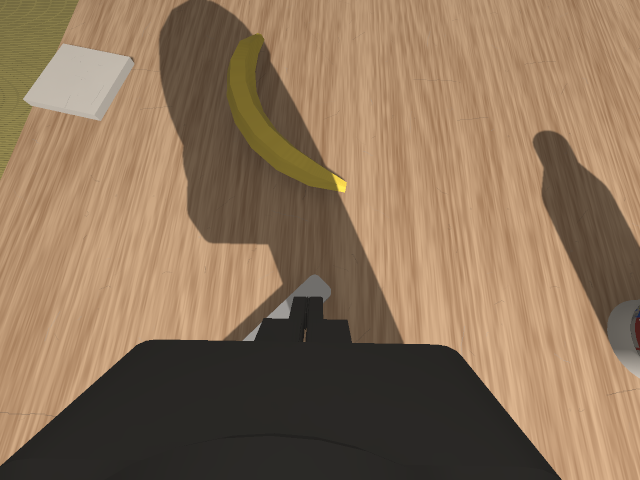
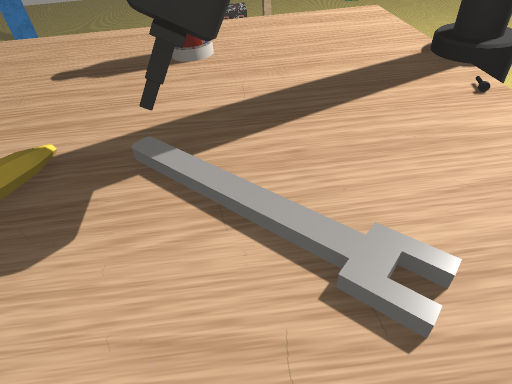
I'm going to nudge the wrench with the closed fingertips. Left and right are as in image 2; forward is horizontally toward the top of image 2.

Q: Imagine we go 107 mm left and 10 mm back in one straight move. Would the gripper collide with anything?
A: No
